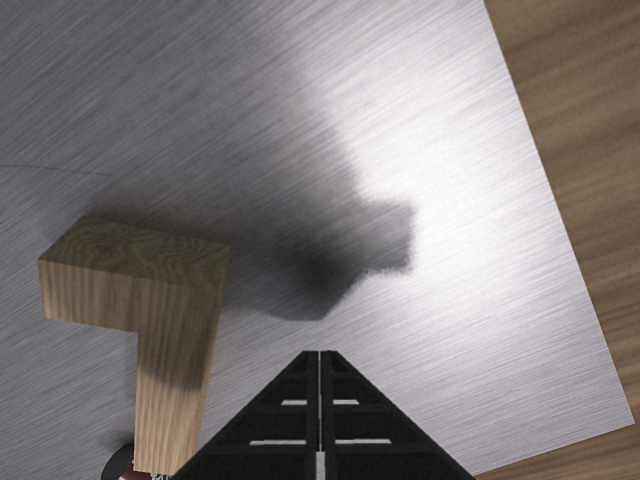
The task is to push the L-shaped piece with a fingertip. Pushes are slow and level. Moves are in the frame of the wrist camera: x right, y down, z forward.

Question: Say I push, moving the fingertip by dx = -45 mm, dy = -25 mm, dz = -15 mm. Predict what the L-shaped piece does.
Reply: It slides, and turns counterclockwise by about 30° (seen from above).
